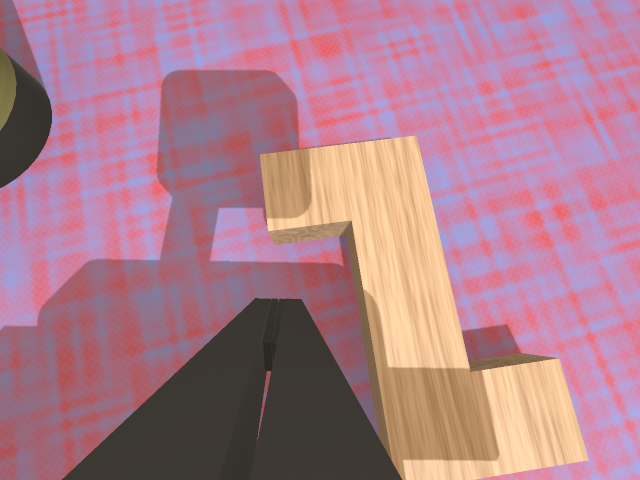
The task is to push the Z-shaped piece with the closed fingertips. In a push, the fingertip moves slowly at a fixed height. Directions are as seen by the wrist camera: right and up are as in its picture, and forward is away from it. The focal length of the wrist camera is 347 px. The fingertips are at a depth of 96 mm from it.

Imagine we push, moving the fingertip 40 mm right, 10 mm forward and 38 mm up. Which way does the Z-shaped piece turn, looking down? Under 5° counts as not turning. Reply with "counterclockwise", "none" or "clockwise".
clockwise
